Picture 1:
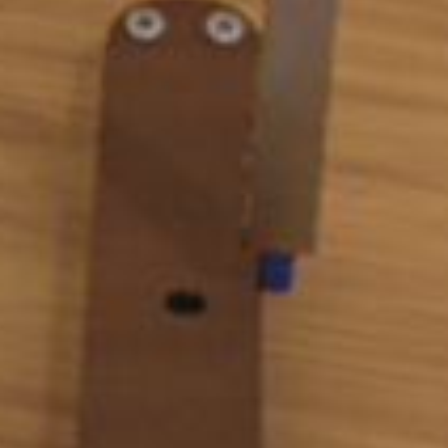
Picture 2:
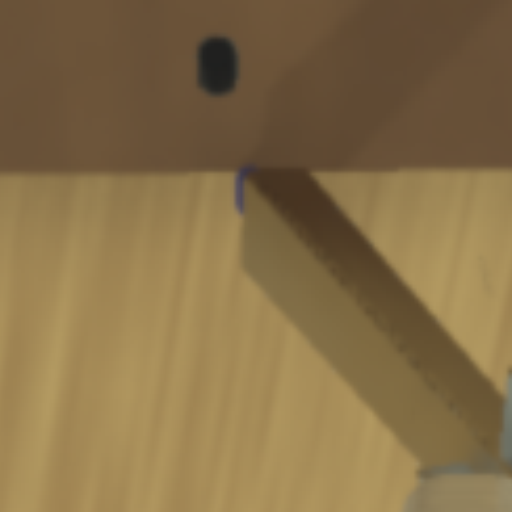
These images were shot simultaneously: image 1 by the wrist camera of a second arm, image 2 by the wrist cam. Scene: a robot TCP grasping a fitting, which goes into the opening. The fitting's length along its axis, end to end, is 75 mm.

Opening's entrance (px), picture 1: (185,302)
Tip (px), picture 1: (274,286)
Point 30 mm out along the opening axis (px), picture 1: (186,107)
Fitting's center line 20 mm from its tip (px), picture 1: (289,127)
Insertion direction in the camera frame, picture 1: [-0.08, 0.47, 0.88]
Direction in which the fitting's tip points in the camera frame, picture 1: [-0.09, 0.66, 0.75]
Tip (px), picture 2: (248,189)
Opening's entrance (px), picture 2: (217,66)
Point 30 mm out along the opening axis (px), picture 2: (234,204)
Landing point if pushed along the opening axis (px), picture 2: (248,187)
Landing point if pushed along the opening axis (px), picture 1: (274,288)
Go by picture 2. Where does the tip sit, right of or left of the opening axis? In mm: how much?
0.9 mm right
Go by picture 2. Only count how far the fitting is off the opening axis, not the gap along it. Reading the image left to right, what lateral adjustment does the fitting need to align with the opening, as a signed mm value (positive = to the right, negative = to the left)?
-0.9 mm
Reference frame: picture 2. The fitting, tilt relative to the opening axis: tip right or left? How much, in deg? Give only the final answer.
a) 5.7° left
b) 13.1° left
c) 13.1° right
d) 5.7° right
b
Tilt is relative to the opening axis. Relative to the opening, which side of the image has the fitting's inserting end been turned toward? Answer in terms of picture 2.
Left
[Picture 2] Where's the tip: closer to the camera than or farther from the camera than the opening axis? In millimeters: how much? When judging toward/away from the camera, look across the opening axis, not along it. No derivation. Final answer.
9.2 mm farther
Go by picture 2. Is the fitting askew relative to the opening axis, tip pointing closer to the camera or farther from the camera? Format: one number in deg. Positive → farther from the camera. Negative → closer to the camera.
-2.3
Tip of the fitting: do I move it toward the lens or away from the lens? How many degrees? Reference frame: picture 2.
Away from the lens, 2.3°
